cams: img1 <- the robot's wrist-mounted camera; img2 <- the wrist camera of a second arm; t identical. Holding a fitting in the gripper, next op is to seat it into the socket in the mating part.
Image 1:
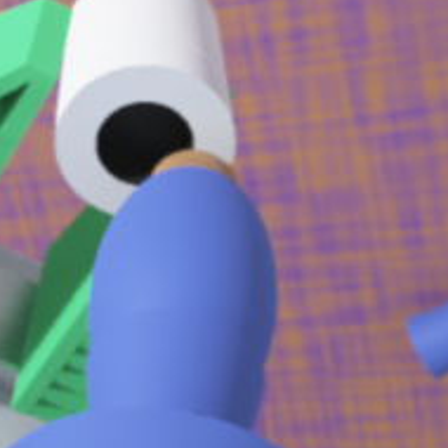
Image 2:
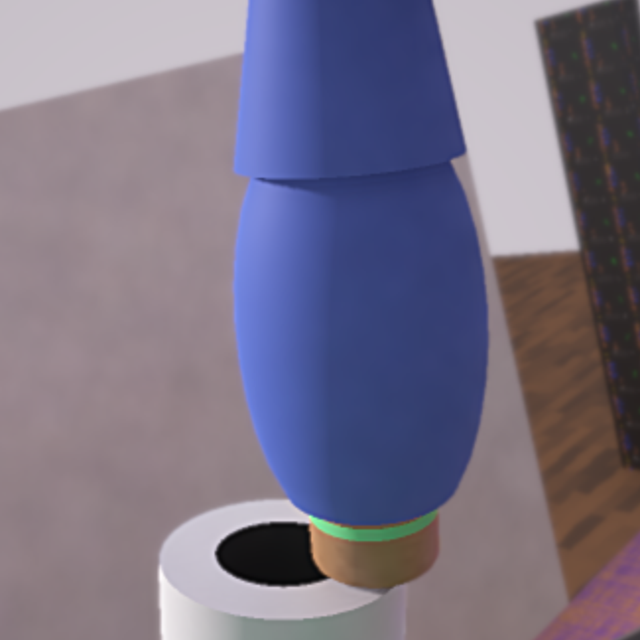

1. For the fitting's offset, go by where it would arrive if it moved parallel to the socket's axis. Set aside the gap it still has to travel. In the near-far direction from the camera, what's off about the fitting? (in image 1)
It's too far from the camera.
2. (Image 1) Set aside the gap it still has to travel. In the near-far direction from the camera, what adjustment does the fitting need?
Move it nearer the camera.
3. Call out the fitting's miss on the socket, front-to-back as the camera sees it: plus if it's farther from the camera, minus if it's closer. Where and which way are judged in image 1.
+4.6 mm
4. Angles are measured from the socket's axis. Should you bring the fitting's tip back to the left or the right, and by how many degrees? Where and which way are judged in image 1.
The left, 6°
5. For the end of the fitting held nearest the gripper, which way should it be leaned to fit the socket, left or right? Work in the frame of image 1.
right
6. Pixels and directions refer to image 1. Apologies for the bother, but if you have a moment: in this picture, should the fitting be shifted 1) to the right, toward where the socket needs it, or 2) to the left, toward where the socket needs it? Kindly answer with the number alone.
2
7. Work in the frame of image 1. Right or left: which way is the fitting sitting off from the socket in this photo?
right
